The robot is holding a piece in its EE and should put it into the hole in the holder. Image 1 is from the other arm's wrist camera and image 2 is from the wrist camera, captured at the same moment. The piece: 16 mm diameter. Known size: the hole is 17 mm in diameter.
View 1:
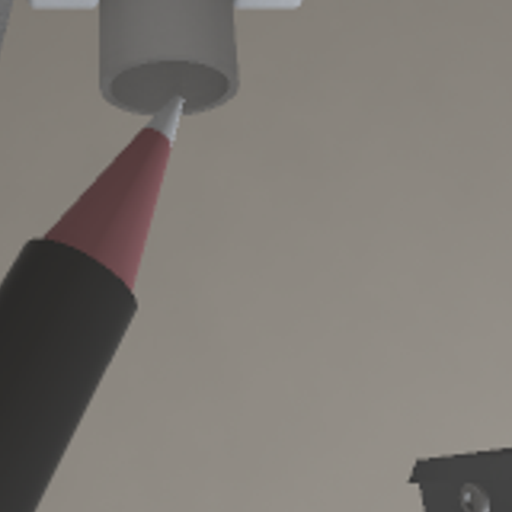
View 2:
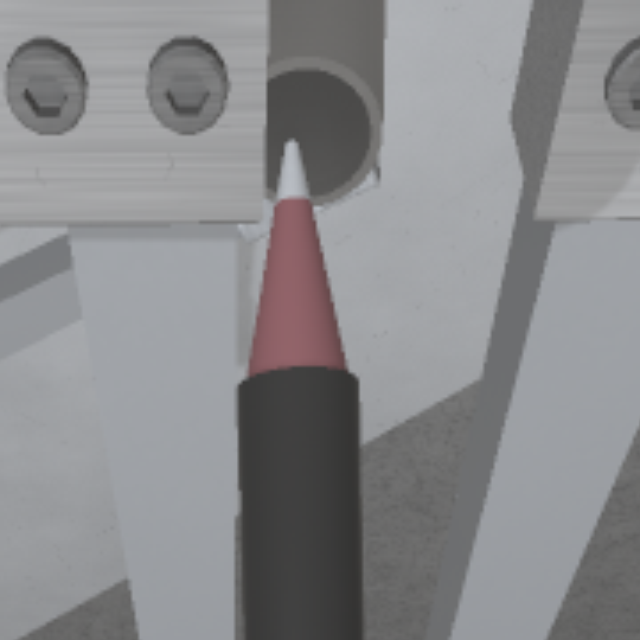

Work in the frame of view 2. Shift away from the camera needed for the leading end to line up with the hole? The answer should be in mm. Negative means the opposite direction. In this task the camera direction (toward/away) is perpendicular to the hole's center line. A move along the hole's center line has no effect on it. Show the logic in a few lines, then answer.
View 2: leading end at [291, 144], hole at [304, 137]
View 1: leading end at [178, 98], hole at [169, 87]
Let g be the gap along the axis, d the offset away from view 2's camera, and s the offset to the right in view 2
s ≈ -1.5 mm
In view 2 it looks 0.8 mm out along the axis: 0.57 g + 0.82 d + 0.01 s = 0.8
In view 1 it looks 1.5 mm out along the axis: 0.9 g - 0.23 d + 0.37 s = 1.5
Solving: g = 2.2 mm, d = -0.5 mm
So: +0.5
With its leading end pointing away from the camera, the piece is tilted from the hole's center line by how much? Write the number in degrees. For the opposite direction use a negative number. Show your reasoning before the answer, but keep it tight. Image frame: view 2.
If it were straight, the piece would be seen about 35° from end-on
It's seen about 63° from end-on
Its back end leans 63 - 35 = 28° farther from the camera, so its leading end points closer to the camera
So: -28
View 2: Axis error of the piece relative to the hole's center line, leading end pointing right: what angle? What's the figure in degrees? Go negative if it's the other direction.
-5
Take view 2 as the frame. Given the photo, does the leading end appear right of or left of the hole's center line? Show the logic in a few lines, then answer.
Leading end at [291, 144], hole at [304, 137]
Gap along the axis ≈ 2.2 mm
Pushed straight in, it lands at [292, 132]
Its miss has a component of 12.1 px left
Scale that way ≈ 7.81 px/mm
Offset = 12.1 / 7.81 = 1.5 mm
So: left
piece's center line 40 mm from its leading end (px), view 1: [39, 351]
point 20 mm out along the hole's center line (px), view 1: [175, 224]
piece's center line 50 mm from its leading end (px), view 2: [301, 545]
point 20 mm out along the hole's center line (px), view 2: [297, 248]
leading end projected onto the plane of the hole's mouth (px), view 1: [177, 84]
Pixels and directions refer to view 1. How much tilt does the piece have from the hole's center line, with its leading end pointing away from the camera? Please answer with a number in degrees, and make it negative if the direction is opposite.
+11
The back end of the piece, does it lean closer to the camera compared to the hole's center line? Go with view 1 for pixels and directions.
yes
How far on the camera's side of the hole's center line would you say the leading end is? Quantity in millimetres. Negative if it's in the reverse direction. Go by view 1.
+1.0
